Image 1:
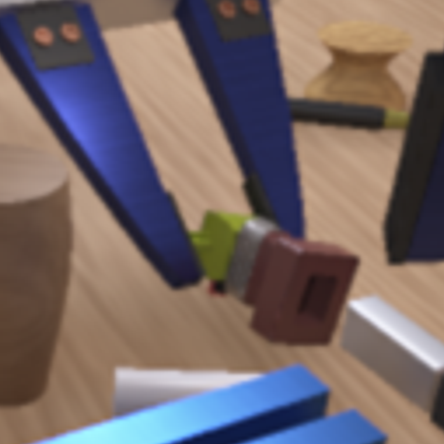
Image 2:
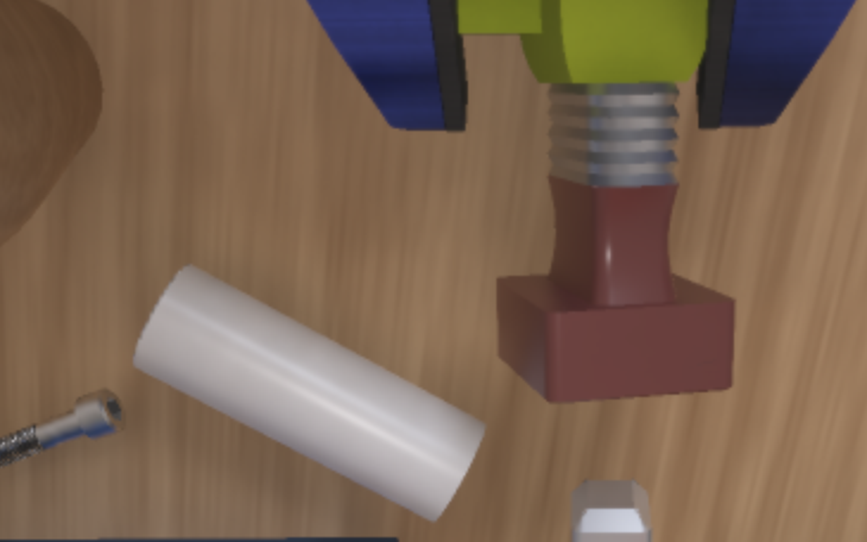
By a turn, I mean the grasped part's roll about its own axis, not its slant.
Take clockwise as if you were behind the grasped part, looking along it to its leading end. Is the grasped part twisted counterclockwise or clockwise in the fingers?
counterclockwise
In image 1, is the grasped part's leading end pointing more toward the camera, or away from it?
toward
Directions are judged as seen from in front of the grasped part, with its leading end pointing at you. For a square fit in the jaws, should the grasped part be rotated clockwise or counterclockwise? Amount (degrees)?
17 deg counterclockwise
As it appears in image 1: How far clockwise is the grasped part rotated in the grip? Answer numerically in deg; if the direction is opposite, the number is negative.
17
